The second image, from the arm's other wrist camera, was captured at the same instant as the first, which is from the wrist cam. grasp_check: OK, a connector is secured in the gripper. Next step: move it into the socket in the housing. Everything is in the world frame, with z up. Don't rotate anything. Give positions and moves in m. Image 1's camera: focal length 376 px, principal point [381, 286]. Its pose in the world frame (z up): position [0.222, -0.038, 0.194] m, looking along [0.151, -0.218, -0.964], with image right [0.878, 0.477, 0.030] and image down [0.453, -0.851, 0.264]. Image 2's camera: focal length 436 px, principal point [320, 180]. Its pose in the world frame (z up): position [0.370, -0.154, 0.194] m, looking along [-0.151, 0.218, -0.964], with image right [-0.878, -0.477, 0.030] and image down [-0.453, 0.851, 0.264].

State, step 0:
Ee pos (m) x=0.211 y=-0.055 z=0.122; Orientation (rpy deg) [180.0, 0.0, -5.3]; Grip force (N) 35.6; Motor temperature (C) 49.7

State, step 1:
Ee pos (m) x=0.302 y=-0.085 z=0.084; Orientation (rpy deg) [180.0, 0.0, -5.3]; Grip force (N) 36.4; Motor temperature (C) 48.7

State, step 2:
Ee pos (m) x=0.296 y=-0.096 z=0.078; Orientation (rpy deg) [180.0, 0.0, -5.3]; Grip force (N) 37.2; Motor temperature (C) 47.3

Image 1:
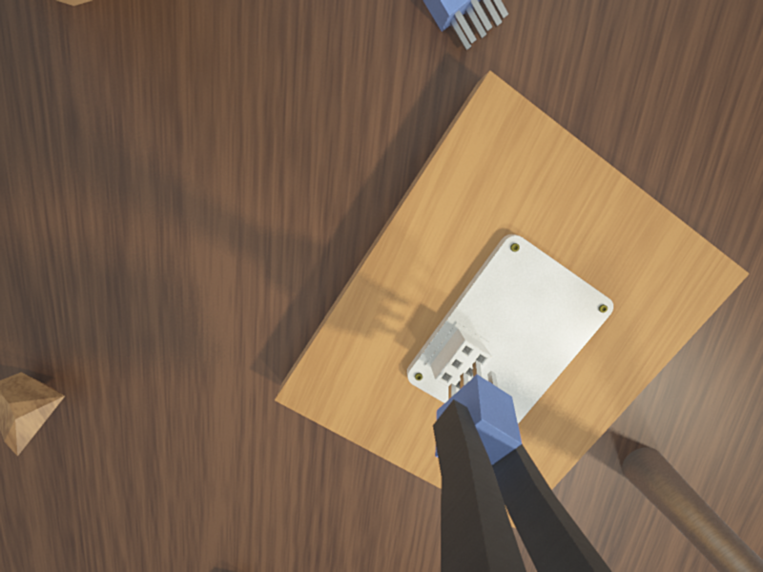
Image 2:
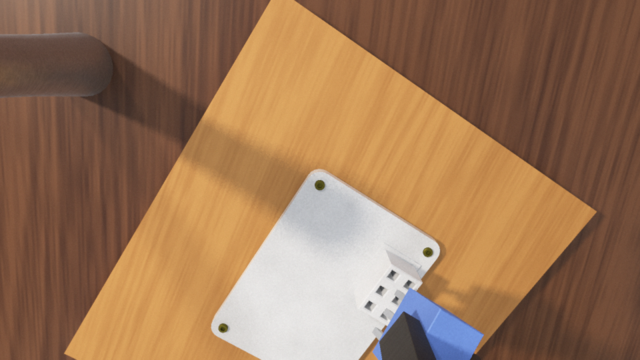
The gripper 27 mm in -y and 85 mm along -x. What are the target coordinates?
x=0.211 y=-0.123 z=0.078
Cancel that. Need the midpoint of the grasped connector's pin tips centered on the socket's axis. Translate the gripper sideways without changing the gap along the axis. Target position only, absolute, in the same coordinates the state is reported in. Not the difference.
x=0.296 y=-0.097 z=0.078
